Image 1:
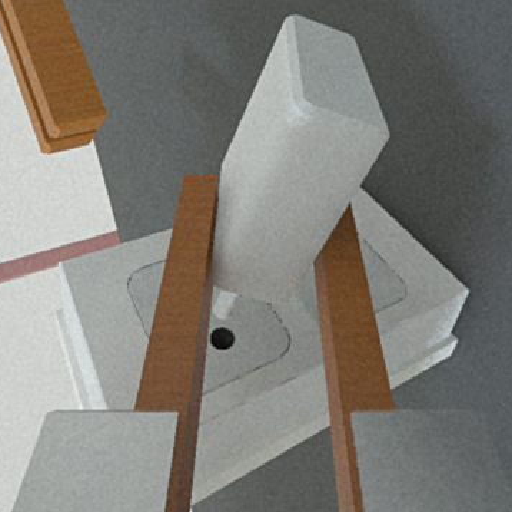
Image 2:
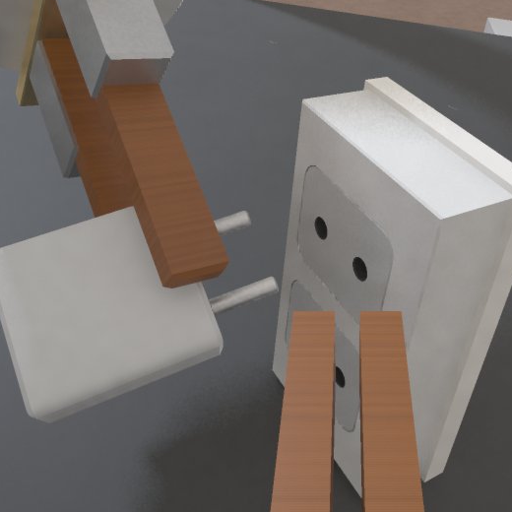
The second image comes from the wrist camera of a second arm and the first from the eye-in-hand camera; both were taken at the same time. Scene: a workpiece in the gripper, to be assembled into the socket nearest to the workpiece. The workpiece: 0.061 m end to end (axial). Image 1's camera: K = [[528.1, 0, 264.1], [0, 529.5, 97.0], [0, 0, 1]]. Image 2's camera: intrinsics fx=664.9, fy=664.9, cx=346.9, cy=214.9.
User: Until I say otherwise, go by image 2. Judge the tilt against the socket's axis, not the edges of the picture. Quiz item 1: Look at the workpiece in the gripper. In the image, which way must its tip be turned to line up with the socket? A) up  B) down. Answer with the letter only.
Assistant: B

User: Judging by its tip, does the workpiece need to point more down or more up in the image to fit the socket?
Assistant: down

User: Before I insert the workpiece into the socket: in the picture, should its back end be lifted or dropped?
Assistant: Lifted

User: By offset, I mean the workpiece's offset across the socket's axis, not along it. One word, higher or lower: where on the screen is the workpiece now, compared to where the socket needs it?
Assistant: higher

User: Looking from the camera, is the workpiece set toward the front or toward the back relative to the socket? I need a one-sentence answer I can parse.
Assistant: It is set toward the back.

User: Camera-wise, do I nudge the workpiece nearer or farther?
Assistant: nearer

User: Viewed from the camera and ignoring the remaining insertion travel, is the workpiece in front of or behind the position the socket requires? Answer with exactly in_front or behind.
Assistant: behind

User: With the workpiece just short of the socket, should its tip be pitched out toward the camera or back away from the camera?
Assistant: Back away from the camera

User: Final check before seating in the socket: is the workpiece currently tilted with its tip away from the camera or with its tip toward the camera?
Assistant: It is tilted with its tip 14° toward the camera.
